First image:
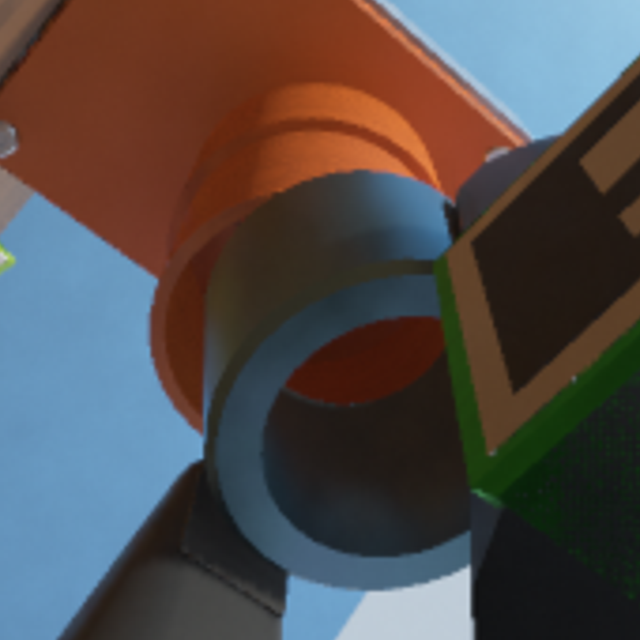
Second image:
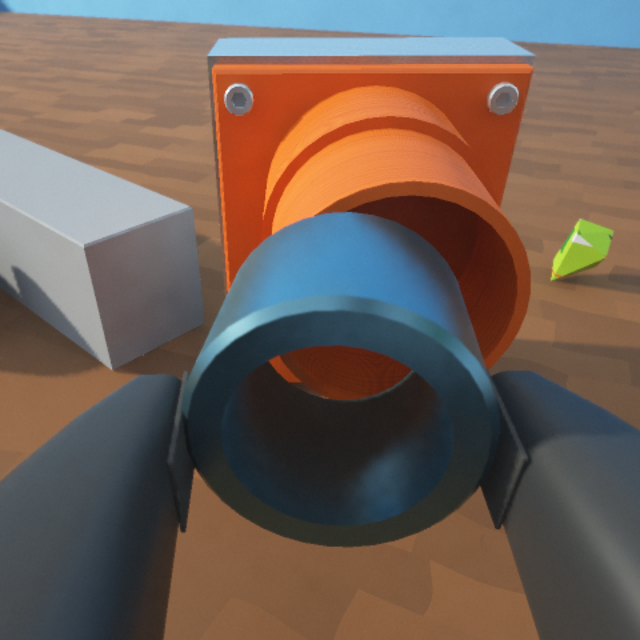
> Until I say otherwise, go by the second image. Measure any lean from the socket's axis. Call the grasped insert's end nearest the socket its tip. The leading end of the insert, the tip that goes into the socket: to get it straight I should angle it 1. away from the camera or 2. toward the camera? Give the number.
2

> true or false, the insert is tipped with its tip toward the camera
false

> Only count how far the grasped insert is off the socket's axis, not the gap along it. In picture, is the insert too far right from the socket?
No

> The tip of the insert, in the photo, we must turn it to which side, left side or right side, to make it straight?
left

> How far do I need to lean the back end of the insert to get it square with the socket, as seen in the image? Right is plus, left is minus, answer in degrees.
4.3°

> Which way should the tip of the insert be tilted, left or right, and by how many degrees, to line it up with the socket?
Left, 4.3 degrees
